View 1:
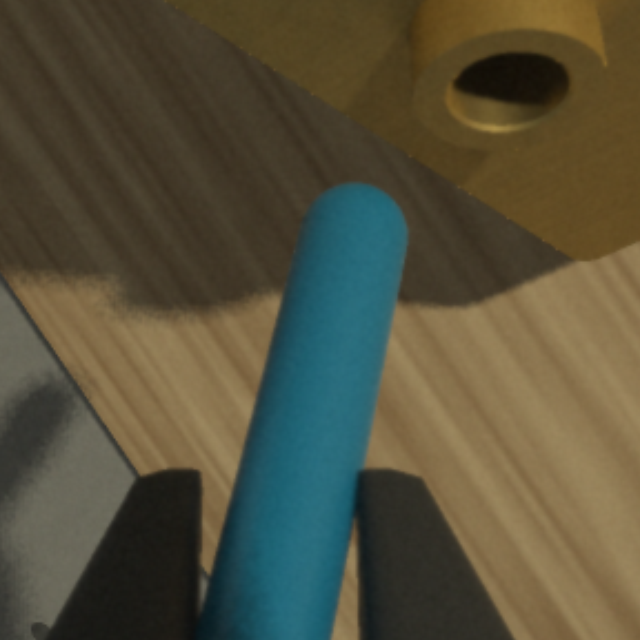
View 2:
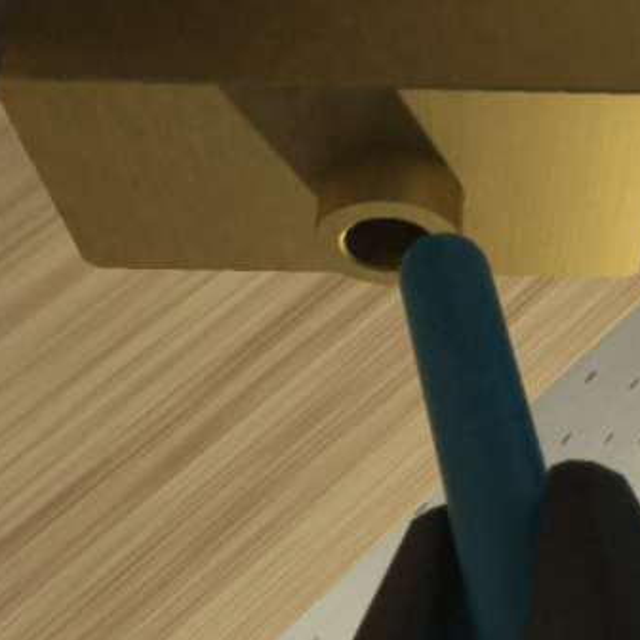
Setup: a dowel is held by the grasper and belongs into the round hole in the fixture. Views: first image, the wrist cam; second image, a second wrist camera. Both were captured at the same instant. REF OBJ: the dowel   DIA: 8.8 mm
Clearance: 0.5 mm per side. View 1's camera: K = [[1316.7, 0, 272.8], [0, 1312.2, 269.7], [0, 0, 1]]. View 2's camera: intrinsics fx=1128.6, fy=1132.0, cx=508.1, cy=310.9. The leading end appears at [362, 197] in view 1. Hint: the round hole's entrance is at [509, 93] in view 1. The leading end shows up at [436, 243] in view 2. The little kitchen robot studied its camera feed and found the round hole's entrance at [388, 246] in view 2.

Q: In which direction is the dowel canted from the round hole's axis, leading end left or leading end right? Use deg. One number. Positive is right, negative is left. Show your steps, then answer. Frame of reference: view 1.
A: Leading end at [362, 197]
30 mm back along its center line: [290, 516]
If it were straight, that would be at [377, 543]
The difference has a component of 79.7 px left
At about 14.09 px/mm, that's 79.7 / 14.09 = 5.7 mm
Its back end leans asin(5.7 / 30) = 11° that way, so its leading end points right
Answer: 11
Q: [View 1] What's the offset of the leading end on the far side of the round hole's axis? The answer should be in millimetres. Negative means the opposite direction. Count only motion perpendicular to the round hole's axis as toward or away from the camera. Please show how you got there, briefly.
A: View 1: leading end at [362, 197], round hole at [509, 93]
View 2: leading end at [436, 243], round hole at [388, 246]
Let g be the gap along the axis, d the offset away from view 1's camera, and s the offset to the right in view 1
s ≈ -12.8 mm
In view 1 it looks 6.9 mm out along the axis: 0.79 g + 0.61 d + 0.04 s = 6.9
In view 2 it looks -0.6 mm out along the axis: 0.83 g - 0.29 d + 0.48 s = -0.6
Solving: g = 7.5 mm, d = 2.4 mm
Answer: 2.4
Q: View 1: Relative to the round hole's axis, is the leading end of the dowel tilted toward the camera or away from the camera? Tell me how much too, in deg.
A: Away, 8 deg
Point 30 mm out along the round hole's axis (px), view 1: [548, 422]
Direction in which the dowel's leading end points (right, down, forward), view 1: [0.21, -0.78, 0.59]
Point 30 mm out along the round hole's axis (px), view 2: [371, 508]
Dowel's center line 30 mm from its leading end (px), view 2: [506, 526]
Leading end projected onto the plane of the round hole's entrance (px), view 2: [439, 180]
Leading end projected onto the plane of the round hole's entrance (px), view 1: [359, 125]
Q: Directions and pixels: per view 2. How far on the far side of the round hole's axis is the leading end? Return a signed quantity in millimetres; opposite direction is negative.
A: -12.1
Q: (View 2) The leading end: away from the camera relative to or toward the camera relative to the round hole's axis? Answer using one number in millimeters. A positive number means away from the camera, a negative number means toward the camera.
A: -12.1
